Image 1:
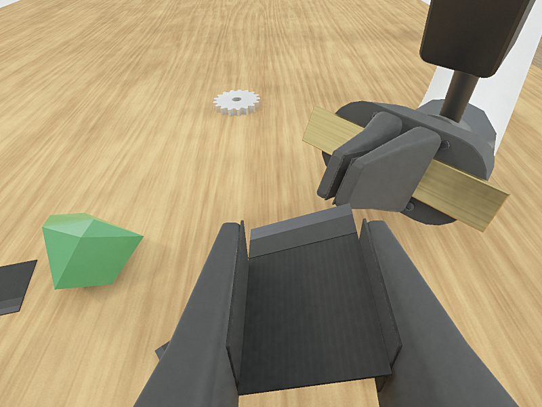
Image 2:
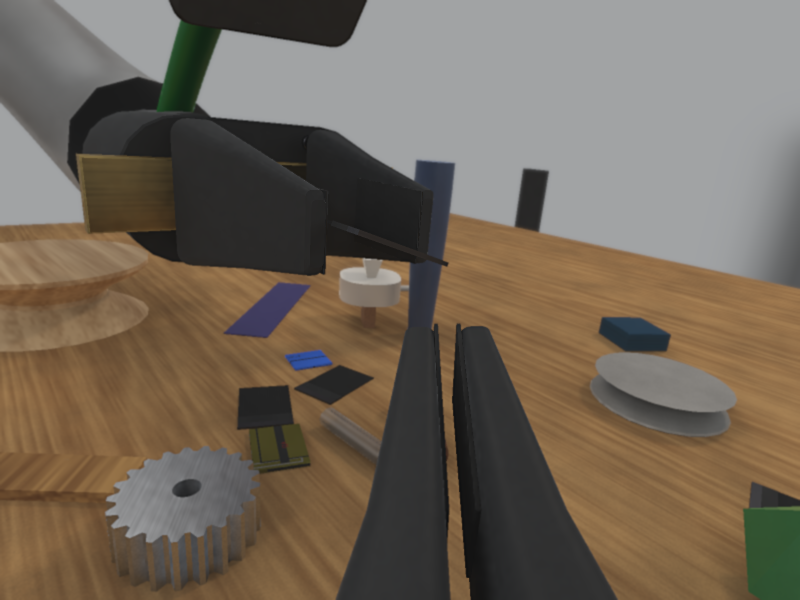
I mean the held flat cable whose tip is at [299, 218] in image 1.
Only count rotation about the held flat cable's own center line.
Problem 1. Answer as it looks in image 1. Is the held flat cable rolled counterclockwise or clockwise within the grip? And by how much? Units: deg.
Counterclockwise, 19 deg
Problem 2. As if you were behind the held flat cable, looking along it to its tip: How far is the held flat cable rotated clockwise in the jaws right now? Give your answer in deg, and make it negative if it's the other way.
-19
